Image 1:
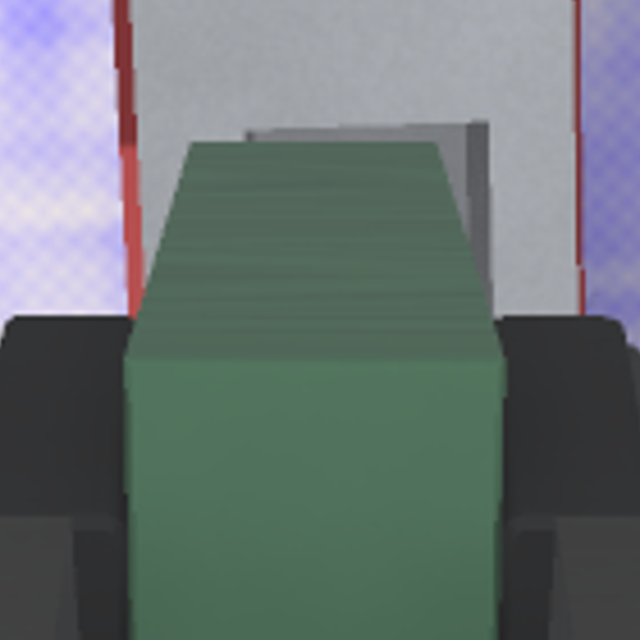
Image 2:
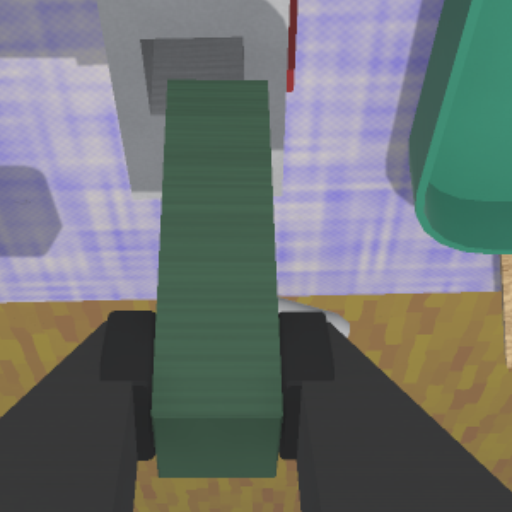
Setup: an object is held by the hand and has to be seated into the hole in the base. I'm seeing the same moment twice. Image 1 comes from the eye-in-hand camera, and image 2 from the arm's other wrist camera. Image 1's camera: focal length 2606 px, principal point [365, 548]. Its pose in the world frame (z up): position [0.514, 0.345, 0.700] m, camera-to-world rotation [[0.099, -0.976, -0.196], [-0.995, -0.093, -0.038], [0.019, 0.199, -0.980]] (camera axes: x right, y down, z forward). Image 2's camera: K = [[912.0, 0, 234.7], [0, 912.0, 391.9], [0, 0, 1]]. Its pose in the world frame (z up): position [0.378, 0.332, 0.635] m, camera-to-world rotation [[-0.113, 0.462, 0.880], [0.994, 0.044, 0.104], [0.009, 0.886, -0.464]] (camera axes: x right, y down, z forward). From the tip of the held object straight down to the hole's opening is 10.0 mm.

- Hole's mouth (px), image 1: [370, 248]
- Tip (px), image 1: [313, 262]
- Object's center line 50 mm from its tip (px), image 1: [314, 445]
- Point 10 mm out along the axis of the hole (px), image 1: [373, 261]
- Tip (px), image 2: [217, 118]
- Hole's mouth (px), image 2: [194, 77]
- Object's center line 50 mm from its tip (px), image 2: [217, 347]
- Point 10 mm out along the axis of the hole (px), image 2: [194, 118]
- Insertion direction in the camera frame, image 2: [-0.01, -0.89, 0.46]
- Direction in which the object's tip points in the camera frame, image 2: [-0.01, -0.84, 0.55]
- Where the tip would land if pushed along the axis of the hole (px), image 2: [217, 77]
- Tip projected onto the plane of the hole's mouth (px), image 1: [313, 249]
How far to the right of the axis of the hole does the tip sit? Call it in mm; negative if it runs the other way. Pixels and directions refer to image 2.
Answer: 4.2
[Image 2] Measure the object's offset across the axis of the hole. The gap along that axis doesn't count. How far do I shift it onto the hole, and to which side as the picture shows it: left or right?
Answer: 4.2 mm to the left
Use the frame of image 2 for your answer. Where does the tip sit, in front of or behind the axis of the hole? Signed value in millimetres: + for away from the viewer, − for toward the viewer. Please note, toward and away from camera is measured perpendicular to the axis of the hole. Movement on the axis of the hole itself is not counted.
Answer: -0.2
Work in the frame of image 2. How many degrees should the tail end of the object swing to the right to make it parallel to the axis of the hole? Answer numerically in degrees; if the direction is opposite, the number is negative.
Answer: 0
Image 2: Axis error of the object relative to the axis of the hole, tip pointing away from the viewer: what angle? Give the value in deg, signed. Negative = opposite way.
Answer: 6
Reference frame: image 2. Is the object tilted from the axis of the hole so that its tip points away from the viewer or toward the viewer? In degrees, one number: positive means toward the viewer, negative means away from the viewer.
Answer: -6
